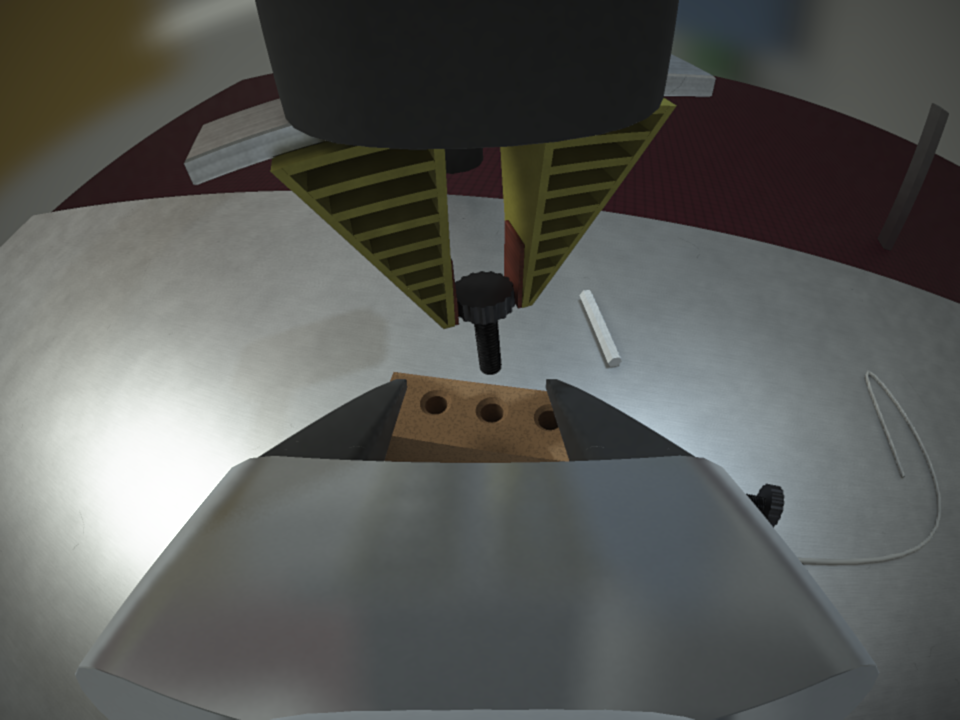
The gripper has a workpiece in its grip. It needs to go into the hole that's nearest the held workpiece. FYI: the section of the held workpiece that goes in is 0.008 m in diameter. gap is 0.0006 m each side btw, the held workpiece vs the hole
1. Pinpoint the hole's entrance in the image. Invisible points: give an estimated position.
(491, 410)

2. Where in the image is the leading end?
(490, 367)

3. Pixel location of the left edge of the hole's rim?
(480, 411)

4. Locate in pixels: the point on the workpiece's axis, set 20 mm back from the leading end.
(486, 324)

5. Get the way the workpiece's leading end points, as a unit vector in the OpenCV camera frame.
[0.10, 0.71, 0.70]

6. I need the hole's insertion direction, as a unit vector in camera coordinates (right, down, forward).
[0.07, 0.65, 0.76]

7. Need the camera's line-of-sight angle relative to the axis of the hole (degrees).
34°

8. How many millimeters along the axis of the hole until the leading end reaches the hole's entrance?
22.4 mm

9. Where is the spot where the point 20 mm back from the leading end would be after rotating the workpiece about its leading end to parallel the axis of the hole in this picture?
(488, 328)

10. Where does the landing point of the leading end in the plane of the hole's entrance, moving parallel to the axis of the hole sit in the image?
(492, 403)

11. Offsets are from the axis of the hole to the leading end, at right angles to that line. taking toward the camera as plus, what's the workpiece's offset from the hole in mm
-3.1 mm

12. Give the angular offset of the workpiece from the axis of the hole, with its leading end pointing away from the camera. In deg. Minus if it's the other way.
-5

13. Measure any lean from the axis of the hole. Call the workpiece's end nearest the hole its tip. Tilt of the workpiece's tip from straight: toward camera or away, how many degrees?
Toward, 5°
